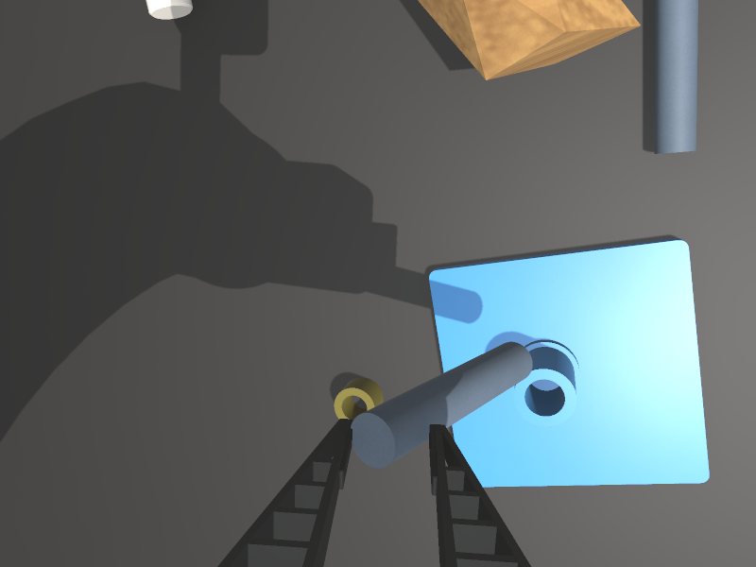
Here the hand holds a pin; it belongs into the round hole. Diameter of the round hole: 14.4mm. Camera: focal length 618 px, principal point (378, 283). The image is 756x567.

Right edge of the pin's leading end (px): (532, 366)
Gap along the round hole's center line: 14.8 mm
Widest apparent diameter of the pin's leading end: 41 px
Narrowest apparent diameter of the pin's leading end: 35 px
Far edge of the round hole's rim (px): (542, 416)

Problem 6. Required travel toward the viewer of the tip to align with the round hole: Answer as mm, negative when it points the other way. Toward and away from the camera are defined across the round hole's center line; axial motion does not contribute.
-17.3

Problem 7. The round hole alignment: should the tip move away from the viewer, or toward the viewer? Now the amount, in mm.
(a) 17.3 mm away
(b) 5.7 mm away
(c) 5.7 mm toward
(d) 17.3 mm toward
a
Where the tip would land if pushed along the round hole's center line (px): (516, 348)
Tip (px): (513, 361)

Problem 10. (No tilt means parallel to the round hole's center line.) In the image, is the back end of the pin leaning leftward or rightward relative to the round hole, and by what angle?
Leftward, 21°
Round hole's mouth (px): (544, 398)
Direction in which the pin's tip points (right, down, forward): [0.60, -0.14, 0.79]
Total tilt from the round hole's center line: 21 deg
